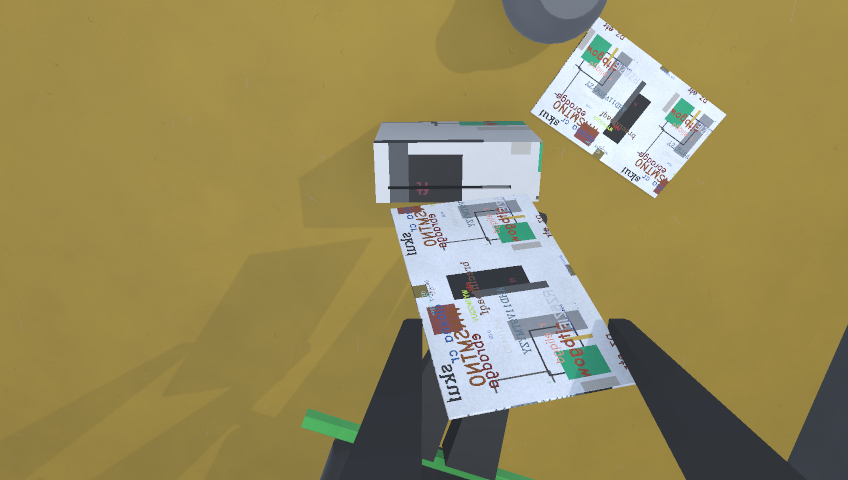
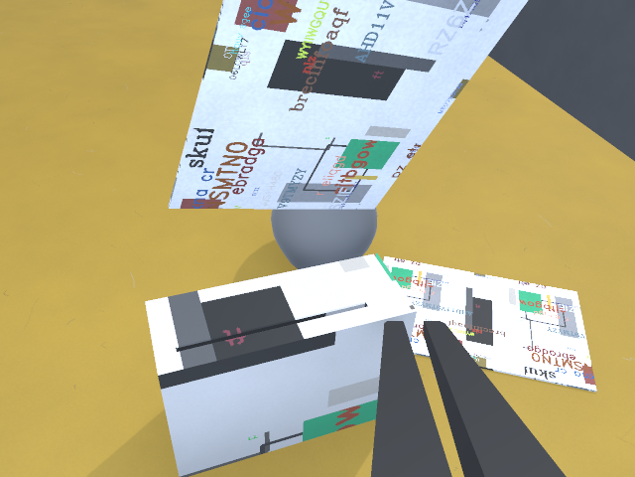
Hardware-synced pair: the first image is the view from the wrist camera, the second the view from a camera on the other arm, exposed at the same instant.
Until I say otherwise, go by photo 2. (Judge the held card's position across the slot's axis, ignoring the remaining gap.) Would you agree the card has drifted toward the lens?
No
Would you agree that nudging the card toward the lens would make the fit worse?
No
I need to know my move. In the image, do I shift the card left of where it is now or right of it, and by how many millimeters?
Left of it, 0.8 mm
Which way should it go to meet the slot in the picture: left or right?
Left
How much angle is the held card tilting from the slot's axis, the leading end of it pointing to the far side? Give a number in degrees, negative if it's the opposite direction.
16
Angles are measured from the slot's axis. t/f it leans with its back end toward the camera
true
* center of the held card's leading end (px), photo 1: (460, 201)
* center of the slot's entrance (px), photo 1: (449, 187)
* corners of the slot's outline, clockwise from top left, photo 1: (390, 186), (507, 185), (507, 188), (391, 189)
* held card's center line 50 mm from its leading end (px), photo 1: (503, 299)
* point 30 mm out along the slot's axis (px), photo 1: (452, 209)
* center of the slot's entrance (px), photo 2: (276, 325)
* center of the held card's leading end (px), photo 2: (280, 208)
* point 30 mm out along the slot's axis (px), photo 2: (276, 241)
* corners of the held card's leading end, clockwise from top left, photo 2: (174, 206), (368, 206), (369, 209), (174, 209)
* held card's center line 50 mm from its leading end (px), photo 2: (368, 39)
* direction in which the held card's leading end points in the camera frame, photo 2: [-0.36, 0.56, 0.75]
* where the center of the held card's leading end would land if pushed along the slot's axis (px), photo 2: (279, 310)
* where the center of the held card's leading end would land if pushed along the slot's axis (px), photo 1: (455, 175)
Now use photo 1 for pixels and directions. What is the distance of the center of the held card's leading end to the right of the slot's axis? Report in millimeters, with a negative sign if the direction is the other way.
3.4
